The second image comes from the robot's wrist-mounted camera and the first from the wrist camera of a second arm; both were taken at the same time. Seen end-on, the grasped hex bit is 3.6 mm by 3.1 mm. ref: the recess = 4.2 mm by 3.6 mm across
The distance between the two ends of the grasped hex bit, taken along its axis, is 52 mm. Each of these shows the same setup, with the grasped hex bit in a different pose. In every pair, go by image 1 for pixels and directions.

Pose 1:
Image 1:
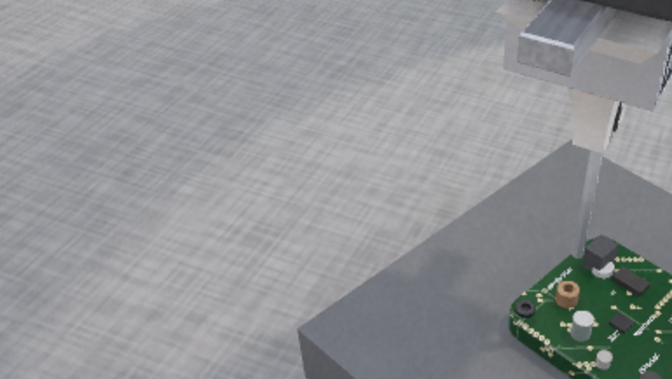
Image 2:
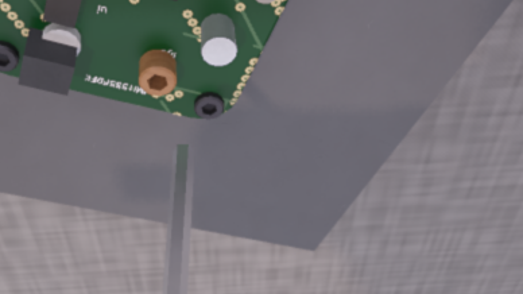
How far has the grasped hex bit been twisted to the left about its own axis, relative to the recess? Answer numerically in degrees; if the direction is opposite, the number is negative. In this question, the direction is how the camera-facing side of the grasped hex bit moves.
-23
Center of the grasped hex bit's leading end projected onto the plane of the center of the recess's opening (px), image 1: [568, 299]
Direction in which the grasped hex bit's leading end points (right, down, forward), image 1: [-0.05, 0.77, 0.64]

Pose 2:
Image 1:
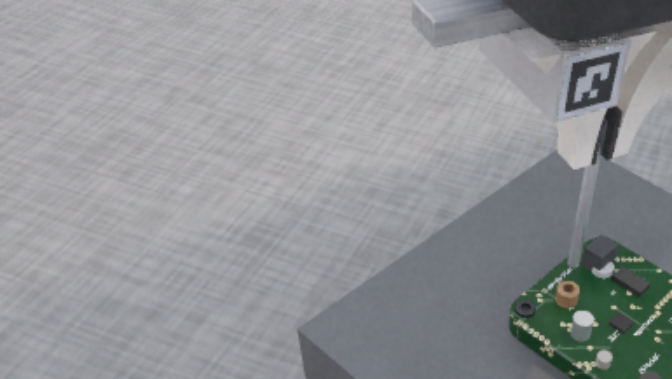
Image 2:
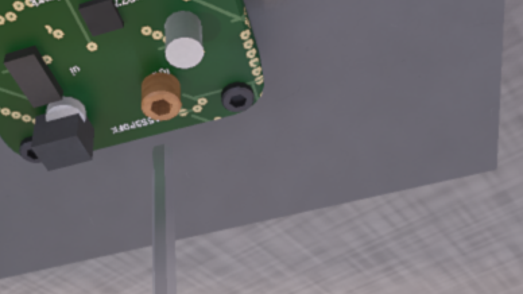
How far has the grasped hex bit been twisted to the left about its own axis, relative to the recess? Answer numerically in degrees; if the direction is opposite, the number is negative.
0
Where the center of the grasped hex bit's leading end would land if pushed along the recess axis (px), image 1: [568, 288]
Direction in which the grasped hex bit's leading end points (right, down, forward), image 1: [-0.04, 0.72, 0.69]

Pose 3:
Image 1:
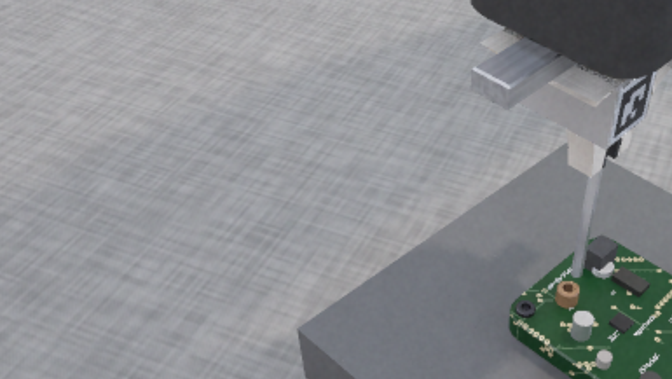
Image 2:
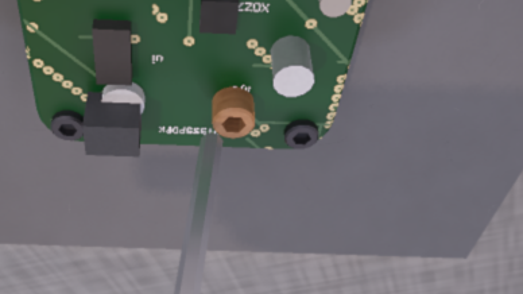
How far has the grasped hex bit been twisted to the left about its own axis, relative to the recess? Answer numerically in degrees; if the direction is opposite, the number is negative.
-1
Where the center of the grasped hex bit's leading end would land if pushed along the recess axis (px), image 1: [574, 281]
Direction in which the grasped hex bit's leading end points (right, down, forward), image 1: [-0.07, 0.81, 0.58]
